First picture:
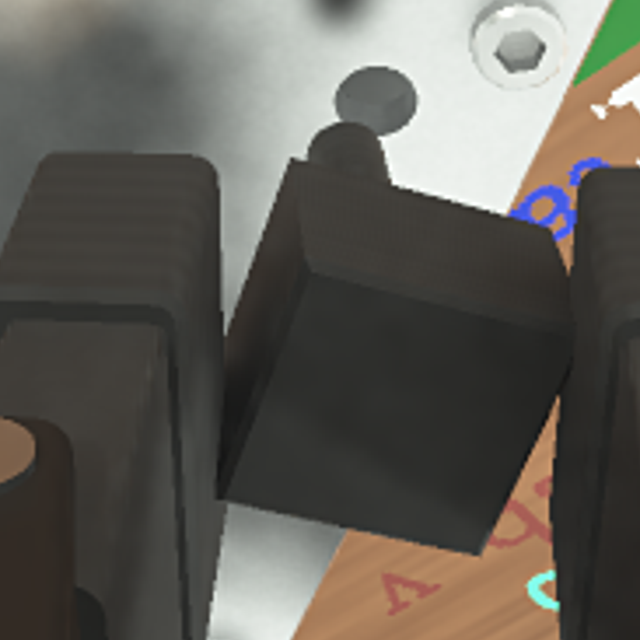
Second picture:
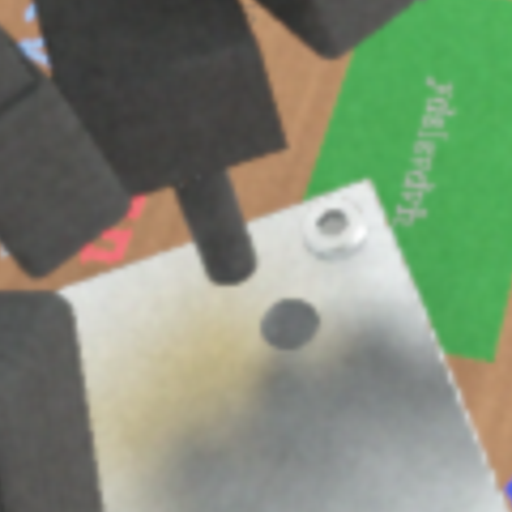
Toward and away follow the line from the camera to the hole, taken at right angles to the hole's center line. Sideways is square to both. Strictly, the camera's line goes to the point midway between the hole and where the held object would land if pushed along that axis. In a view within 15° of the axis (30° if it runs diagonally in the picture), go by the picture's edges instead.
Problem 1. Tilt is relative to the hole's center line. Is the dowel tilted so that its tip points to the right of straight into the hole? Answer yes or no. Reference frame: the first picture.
no

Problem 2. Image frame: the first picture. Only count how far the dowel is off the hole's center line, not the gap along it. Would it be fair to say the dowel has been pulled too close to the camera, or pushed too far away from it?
pulled

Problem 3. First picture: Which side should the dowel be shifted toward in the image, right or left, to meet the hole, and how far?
Right, 2.3 mm

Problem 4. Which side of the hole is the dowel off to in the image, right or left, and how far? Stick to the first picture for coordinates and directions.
Left, 2.3 mm

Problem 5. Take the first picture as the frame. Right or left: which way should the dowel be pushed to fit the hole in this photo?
It should be pushed to the right.

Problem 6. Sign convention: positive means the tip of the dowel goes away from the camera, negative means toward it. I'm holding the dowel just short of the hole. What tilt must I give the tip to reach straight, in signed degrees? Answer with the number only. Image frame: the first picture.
-7
